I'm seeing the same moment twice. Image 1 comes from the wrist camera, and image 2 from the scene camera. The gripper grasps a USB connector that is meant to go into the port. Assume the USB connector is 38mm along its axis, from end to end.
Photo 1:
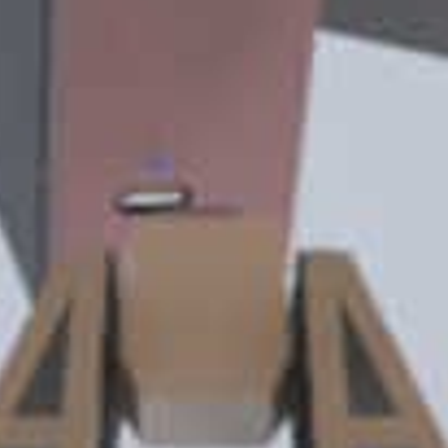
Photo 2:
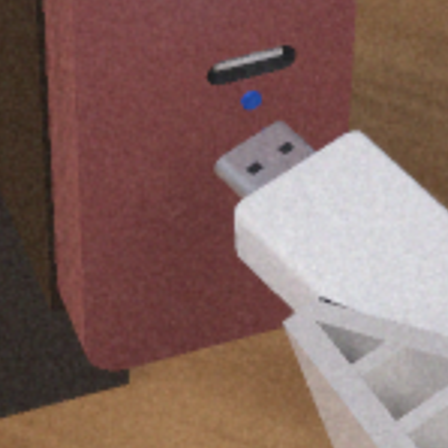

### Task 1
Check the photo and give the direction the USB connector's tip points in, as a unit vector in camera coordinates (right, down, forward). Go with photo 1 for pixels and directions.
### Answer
[0.00, -0.44, 0.90]
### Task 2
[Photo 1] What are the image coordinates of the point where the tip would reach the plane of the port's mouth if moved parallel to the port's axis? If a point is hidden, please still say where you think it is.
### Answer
x=182, y=186
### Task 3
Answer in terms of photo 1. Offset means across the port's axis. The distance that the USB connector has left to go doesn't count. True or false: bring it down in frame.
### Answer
True
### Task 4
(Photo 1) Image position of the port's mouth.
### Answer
x=154, y=201
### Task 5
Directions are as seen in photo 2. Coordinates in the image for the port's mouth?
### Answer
x=251, y=65
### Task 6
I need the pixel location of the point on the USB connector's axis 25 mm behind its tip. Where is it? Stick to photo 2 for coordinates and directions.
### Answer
x=422, y=310
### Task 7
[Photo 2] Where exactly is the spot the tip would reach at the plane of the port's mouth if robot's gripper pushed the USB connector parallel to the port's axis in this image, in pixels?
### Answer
x=219, y=86
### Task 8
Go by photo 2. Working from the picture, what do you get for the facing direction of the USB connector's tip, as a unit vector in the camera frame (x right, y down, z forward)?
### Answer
[-0.60, -0.64, 0.48]
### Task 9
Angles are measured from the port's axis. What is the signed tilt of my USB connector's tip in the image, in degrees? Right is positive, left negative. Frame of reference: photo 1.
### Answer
18°
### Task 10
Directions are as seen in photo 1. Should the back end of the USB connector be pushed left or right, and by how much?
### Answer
Right, 18°
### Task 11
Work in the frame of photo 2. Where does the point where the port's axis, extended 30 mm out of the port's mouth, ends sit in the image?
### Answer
x=367, y=297
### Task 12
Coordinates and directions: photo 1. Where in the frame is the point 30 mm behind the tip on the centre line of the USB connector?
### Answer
x=205, y=369
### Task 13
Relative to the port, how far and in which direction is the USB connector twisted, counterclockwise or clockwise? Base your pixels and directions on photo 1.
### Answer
It's twisted 5° counterclockwise.
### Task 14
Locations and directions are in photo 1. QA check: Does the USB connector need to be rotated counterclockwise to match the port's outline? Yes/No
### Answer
No
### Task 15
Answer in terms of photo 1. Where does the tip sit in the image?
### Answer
x=205, y=216
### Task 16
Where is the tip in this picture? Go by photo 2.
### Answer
x=248, y=146
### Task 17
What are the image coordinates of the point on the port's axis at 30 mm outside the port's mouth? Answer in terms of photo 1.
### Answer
x=246, y=336
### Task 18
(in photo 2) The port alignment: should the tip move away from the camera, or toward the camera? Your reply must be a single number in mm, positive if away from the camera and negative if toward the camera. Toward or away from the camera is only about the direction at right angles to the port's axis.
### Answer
0
